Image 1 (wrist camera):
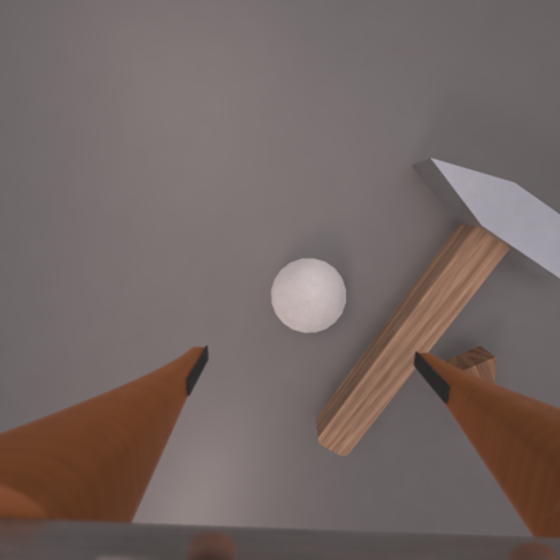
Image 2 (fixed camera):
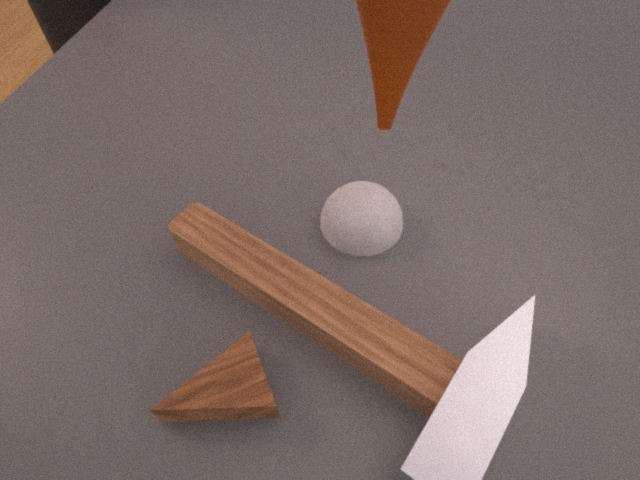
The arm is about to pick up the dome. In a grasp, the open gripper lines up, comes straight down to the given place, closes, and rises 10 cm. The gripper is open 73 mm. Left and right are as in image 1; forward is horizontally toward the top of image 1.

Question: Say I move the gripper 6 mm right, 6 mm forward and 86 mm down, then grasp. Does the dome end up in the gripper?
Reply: No

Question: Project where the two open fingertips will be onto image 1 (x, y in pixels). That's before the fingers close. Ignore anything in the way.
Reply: [251, 283] and [369, 286]

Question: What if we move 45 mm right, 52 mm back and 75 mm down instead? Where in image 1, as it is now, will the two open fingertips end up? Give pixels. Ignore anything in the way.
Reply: [313, 377] and [432, 381]

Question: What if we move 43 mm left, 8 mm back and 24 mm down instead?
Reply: [124, 344] and [291, 349]
